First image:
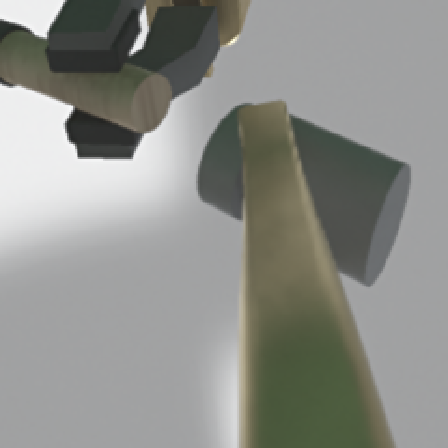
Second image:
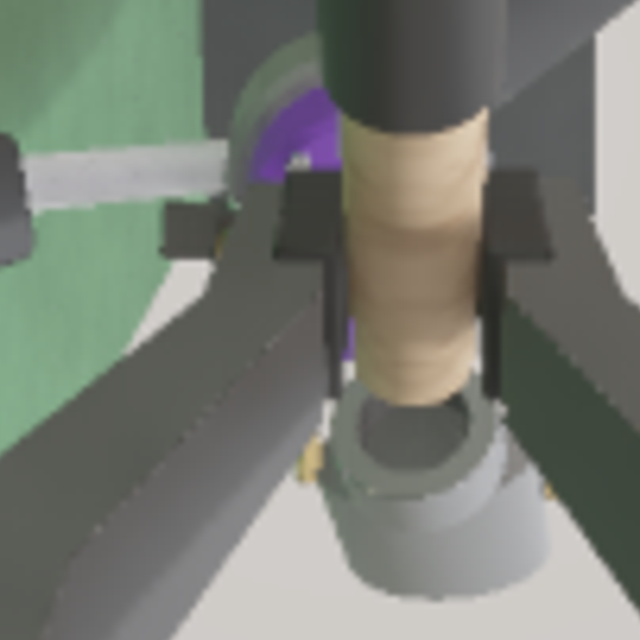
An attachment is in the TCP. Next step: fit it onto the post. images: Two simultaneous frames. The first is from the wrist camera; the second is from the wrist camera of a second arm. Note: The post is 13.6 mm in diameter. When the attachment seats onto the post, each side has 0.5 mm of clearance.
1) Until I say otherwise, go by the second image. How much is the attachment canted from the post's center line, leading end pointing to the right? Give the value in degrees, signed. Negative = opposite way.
-8
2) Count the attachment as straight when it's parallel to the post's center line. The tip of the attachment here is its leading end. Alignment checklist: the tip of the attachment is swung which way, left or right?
left
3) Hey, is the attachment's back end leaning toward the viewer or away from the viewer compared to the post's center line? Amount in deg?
2° toward
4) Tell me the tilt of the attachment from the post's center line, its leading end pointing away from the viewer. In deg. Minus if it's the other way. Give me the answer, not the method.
2
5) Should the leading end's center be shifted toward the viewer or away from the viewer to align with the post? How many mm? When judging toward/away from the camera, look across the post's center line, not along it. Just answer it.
6.3 mm toward
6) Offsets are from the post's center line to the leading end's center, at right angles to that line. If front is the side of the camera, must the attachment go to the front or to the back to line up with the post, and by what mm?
To the front, 6.3 mm.
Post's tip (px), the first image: [151, 104]
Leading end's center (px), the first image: [228, 153]
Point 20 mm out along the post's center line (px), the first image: [223, 129]
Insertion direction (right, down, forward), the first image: [-0.77, -0.31, 0.56]
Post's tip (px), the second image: [413, 352]
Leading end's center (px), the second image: [413, 421]
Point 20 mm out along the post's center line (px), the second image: [413, 442]
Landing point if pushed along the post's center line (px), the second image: [413, 305]
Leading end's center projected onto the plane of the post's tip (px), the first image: [132, 118]
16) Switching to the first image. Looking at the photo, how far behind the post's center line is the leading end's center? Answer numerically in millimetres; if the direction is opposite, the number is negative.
-4.6
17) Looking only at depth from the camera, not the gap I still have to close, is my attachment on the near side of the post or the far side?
It's on the near side.
